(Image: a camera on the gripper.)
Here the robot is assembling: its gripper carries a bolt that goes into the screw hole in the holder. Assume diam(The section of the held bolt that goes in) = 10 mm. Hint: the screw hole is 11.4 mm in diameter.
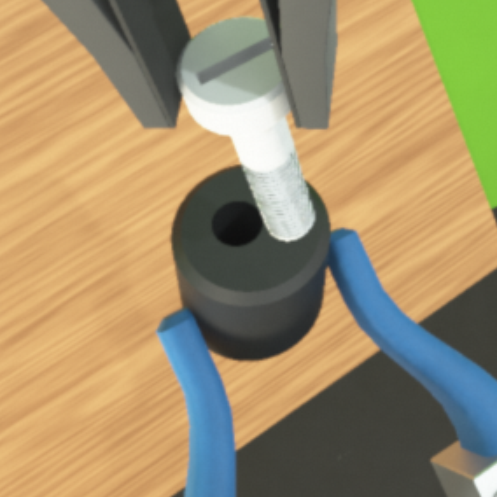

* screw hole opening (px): (237, 223)
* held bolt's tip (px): (290, 218)
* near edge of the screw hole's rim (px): (237, 246)
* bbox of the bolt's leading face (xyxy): [266, 197, 314, 240]
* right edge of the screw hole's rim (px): (263, 222)
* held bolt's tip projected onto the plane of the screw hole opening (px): (288, 269)
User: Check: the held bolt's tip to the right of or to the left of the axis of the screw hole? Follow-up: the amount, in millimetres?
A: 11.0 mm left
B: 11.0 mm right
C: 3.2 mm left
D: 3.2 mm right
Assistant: B
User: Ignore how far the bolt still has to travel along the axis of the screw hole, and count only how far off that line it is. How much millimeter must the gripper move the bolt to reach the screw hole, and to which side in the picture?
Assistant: 11.0 mm to the left
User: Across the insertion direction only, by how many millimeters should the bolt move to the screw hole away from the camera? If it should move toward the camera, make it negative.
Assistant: +11.7 mm
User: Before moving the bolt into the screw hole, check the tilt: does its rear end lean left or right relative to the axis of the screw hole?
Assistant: left
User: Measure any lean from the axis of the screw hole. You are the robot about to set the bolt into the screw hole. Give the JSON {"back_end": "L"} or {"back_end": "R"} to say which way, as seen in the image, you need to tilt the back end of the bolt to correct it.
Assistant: {"back_end": "R"}
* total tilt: 10°
